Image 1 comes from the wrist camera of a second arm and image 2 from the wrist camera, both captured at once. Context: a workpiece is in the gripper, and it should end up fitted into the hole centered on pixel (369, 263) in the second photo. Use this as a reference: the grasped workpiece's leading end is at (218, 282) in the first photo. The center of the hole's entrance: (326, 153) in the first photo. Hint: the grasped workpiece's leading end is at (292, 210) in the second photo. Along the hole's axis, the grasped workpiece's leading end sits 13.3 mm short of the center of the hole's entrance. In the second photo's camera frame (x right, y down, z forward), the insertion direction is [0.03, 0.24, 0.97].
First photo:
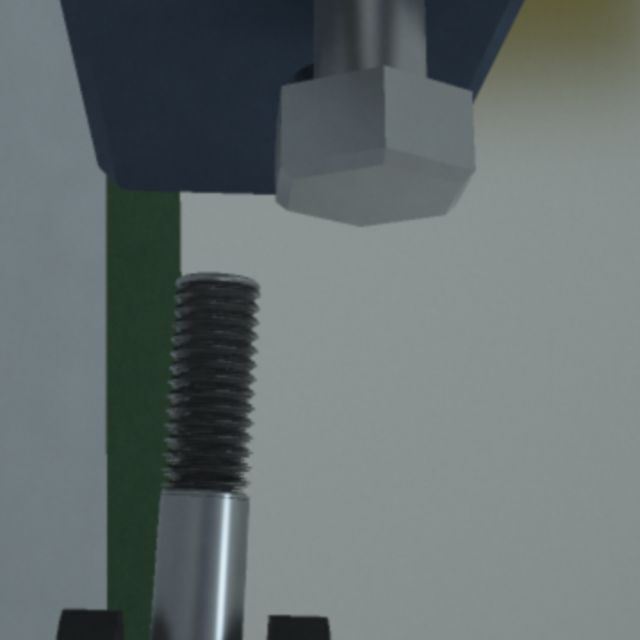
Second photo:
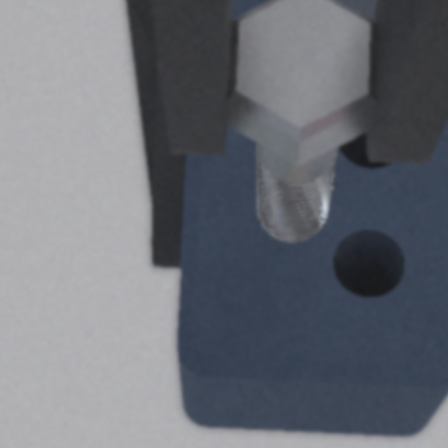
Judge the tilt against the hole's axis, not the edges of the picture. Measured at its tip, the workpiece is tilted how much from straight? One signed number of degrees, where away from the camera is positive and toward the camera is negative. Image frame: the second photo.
+3°
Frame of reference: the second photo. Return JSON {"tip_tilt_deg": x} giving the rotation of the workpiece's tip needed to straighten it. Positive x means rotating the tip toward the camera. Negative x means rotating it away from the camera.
{"tip_tilt_deg": 3}
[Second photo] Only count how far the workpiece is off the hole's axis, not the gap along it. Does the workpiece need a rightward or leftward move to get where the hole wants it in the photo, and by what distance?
Rightward, 10 mm
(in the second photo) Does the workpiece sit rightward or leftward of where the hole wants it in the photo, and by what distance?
Leftward, 10 mm
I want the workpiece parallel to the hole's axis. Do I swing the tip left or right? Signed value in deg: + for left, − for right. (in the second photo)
+1
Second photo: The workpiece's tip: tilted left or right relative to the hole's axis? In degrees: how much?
right, 1°
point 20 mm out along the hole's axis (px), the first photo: (327, 361)
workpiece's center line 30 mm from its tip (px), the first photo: (196, 632)
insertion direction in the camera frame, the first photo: [0.03, -0.94, 0.35]
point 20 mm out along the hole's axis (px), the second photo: (390, 200)
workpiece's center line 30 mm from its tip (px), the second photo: (300, 98)
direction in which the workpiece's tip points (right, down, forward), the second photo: [0.07, 0.20, 0.98]
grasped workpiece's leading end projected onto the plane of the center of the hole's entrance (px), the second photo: (286, 251)
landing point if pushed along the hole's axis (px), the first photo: (222, 146)
